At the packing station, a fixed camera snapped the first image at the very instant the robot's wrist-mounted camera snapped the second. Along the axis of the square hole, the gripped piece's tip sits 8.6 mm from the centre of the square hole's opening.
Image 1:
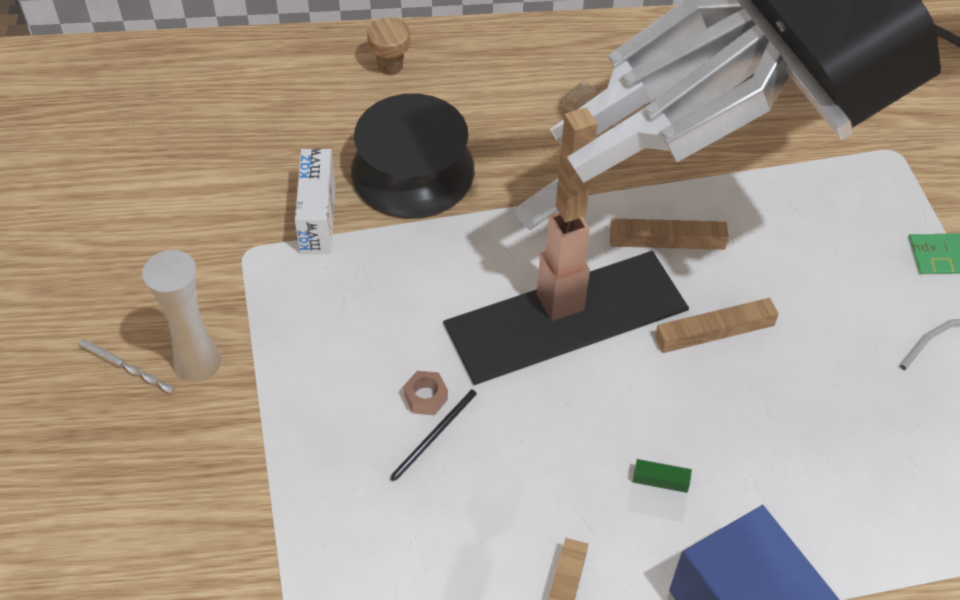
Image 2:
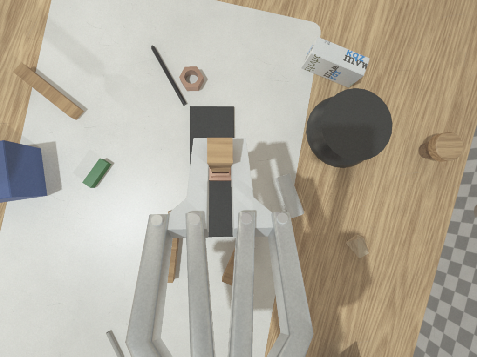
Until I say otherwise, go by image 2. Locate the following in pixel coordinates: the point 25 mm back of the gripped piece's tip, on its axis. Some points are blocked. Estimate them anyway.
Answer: [220, 159]
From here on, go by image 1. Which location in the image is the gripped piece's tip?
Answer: [570, 210]
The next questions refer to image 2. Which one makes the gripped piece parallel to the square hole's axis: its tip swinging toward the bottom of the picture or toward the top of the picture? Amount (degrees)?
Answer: 0.0 deg
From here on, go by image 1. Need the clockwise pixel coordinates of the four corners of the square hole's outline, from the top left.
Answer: [553, 216], [574, 210], [585, 227], [563, 234]
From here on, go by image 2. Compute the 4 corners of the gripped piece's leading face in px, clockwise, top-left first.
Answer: [211, 155], [228, 155], [228, 171], [211, 172]
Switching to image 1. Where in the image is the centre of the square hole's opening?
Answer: [569, 221]
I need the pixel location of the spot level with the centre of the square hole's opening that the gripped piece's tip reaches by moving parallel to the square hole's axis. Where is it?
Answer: [569, 222]
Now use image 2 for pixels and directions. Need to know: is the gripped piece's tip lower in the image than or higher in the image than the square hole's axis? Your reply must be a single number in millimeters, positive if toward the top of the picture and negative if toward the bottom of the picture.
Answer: 0.0
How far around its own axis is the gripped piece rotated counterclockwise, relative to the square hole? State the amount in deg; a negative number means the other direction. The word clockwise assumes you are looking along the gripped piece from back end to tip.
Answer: 0.0
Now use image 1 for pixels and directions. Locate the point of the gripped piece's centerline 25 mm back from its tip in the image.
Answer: [574, 176]
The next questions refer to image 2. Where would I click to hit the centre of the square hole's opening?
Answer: [220, 164]
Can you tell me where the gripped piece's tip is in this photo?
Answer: [220, 163]
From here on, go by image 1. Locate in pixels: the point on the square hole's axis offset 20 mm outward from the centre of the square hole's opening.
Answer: [572, 194]
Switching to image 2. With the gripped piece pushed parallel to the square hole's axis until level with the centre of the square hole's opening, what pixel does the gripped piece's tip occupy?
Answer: [220, 164]
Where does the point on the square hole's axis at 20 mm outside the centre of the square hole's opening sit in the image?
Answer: [220, 161]
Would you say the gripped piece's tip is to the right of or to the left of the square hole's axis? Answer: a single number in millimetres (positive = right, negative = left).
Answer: -0.3
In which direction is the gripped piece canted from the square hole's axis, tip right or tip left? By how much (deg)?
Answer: Right, 0.1 deg
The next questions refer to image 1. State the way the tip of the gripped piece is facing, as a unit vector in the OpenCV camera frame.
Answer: [0.00, 0.59, 0.81]
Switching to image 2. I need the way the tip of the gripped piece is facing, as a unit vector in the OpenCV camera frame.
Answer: [-0.06, 0.03, 1.00]
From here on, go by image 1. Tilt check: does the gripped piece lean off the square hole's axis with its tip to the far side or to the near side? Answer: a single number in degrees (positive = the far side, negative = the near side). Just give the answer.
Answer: 0.1
